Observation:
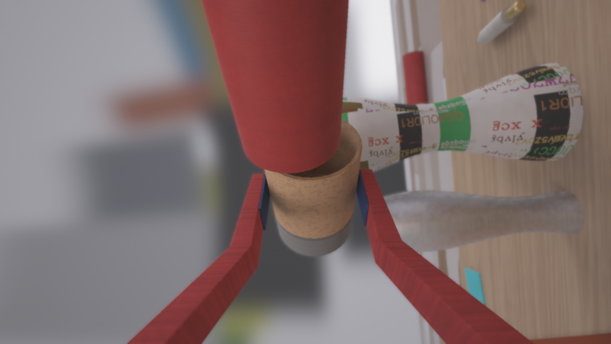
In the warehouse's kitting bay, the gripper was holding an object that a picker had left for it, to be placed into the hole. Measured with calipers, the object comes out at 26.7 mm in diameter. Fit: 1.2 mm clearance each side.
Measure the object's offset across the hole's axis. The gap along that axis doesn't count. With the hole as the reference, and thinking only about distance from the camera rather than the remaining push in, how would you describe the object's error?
Closer to the camera than the target
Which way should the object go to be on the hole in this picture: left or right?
right
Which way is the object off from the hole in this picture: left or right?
left
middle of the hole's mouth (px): (310, 142)
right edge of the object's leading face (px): (339, 133)
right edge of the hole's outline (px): (356, 139)
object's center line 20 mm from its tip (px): (284, 68)
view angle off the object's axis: 50 degrees
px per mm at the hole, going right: 3.2
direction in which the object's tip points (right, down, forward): [0.04, 0.67, 0.74]
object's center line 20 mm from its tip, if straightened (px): (283, 68)
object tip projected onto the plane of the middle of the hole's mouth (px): (294, 159)
